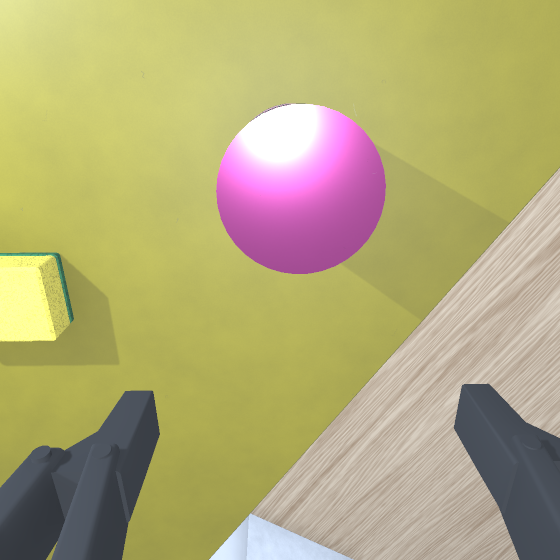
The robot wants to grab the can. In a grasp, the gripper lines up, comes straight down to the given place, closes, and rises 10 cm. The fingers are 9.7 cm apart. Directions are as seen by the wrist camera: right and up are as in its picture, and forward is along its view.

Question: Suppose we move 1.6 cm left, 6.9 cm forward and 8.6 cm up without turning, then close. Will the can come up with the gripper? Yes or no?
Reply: No
